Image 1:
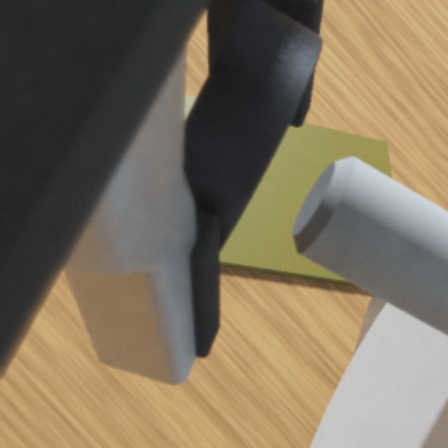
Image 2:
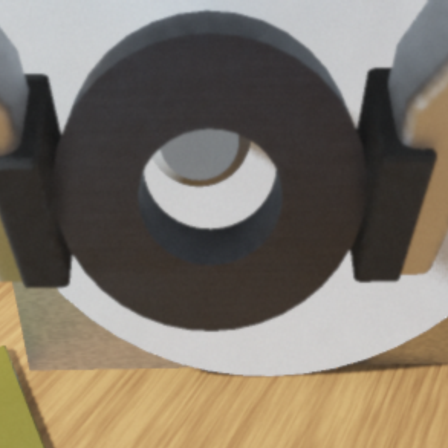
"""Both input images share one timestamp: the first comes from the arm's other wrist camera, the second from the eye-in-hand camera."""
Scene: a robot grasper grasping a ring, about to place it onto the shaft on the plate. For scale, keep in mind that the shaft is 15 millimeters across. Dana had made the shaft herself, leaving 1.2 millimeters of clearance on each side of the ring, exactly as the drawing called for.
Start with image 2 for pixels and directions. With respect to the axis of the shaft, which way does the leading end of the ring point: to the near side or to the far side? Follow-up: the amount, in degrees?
0°
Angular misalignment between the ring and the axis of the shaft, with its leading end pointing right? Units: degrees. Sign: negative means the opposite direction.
0
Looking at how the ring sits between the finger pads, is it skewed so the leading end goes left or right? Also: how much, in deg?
0°
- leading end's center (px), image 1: (249, 172)
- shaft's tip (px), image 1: (313, 199)
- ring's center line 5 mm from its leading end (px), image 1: (217, 154)
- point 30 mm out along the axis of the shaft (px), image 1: (117, 88)
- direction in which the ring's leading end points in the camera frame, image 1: [0.88, 0.44, 0.17]
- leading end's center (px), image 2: (209, 167)
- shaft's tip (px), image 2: (198, 141)
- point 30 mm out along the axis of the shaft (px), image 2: (197, 238)
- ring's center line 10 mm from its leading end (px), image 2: (210, 199)
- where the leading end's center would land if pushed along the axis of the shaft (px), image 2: (209, 140)
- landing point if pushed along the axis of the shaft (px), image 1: (310, 206)
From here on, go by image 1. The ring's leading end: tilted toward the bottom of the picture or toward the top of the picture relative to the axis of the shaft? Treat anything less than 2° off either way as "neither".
neither
